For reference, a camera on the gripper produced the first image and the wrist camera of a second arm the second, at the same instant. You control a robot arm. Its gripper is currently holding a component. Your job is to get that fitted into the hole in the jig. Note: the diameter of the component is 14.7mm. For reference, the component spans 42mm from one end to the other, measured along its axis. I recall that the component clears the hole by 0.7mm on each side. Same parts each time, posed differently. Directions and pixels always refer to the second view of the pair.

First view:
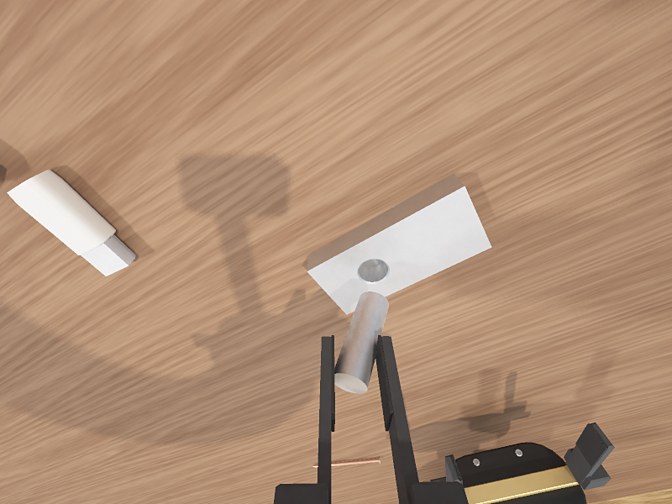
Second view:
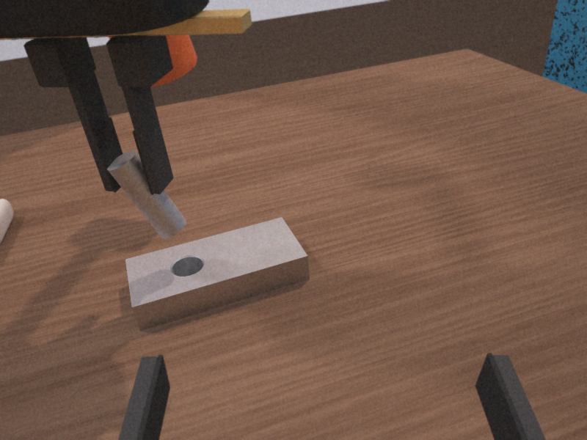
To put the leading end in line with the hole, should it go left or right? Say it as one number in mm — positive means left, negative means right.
-2.0
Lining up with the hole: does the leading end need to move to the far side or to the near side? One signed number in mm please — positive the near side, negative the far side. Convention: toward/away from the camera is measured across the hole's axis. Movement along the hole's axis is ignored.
+1.3
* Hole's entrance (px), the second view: [187, 265]

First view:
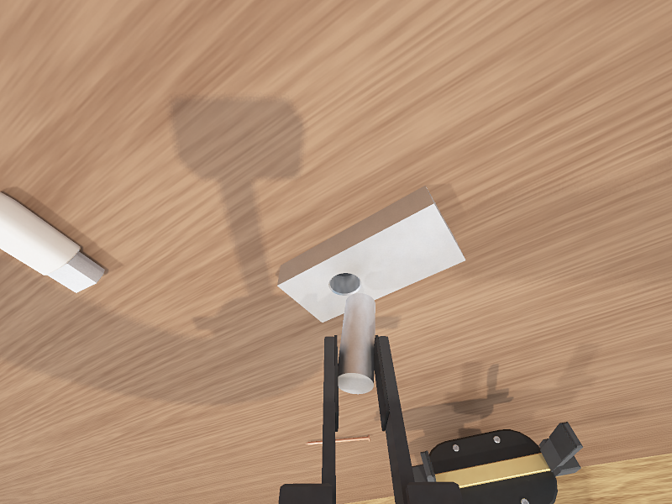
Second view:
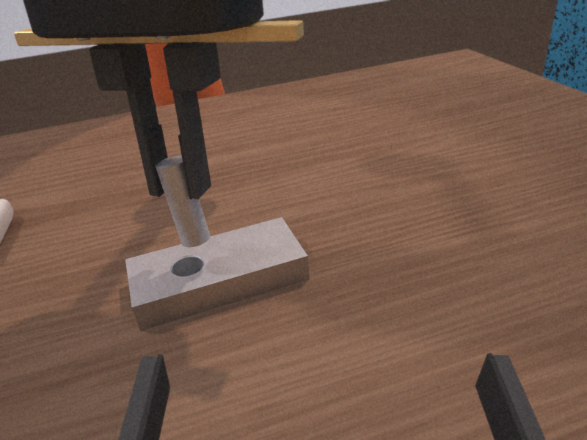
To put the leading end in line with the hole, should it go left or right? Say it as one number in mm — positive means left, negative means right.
+7.3
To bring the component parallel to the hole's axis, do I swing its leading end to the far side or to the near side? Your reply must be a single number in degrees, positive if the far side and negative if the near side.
+8
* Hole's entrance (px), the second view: [187, 265]

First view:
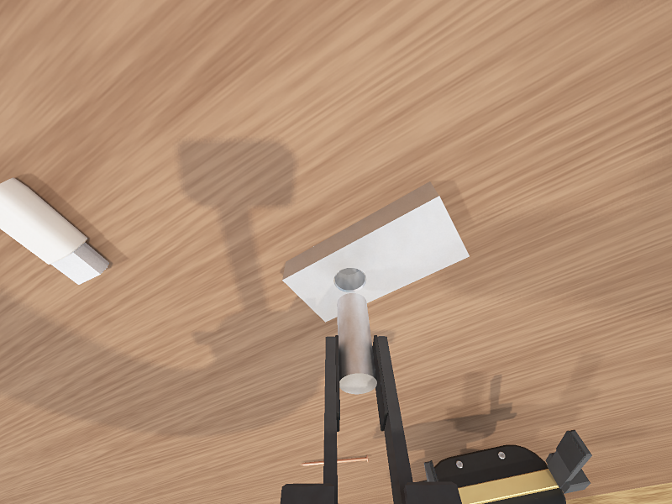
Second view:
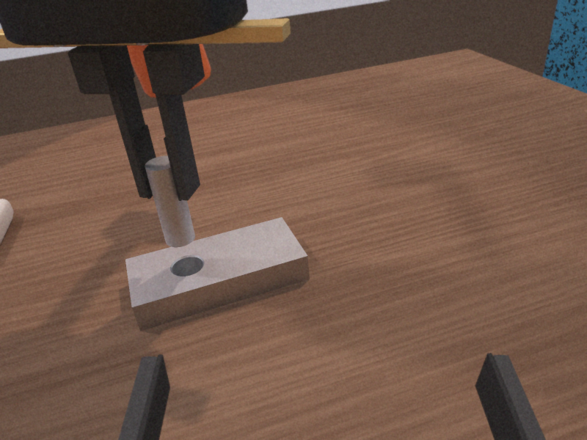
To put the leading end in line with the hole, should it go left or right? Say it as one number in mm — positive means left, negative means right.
0.0
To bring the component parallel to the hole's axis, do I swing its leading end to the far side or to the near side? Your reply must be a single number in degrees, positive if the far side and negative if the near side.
0
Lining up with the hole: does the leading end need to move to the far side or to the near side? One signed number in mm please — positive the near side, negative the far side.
0.0
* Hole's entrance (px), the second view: [187, 265]

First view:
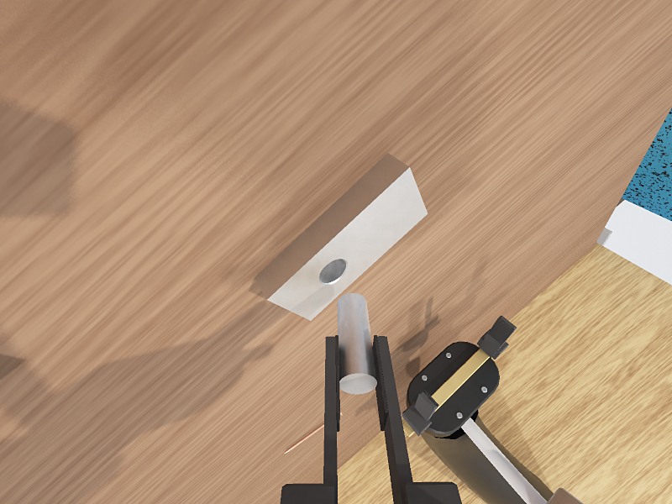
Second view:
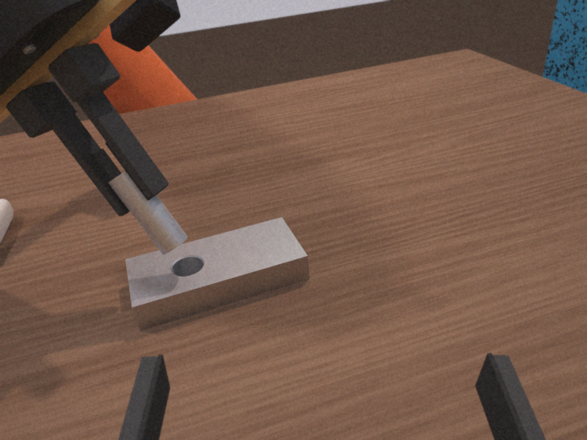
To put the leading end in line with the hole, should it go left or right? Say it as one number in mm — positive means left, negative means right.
-3.3
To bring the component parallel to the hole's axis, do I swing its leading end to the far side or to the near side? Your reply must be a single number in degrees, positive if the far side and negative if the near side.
+24
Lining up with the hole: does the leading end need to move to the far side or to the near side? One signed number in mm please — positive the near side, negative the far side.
-5.4
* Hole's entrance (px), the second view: [187, 265]

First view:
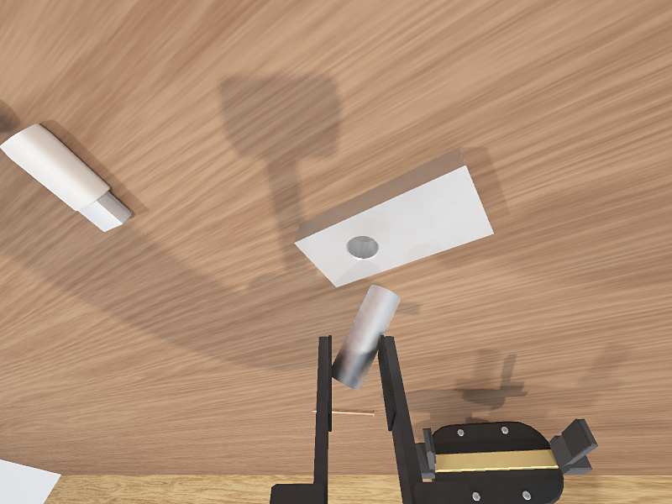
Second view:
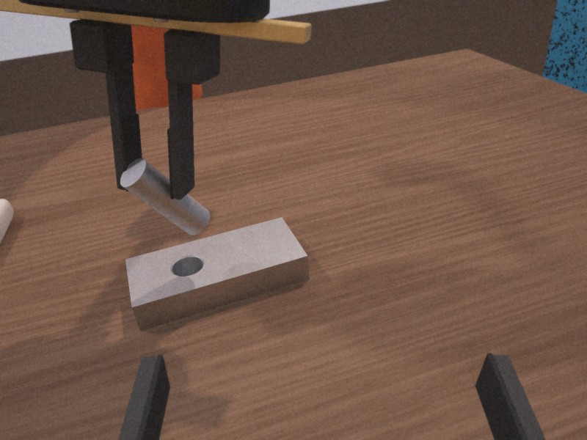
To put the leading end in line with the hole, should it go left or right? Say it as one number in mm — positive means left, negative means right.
+10.1
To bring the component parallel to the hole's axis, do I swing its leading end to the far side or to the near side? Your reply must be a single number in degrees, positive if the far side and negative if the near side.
-11
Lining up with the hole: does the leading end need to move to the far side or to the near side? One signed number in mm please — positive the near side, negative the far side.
-5.8
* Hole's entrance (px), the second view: [187, 265]
